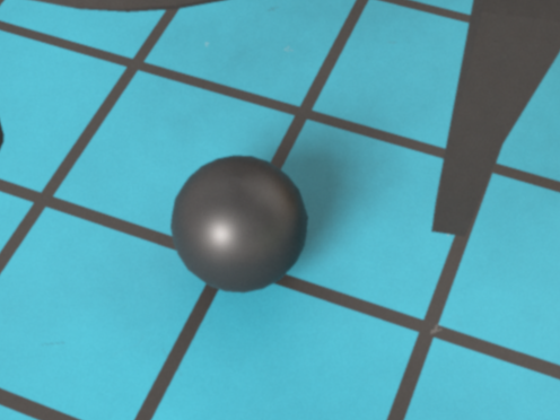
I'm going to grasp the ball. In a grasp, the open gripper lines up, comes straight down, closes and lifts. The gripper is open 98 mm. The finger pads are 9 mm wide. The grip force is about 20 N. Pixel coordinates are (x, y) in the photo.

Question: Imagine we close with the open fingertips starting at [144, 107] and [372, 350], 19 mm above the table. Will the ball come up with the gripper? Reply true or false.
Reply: true
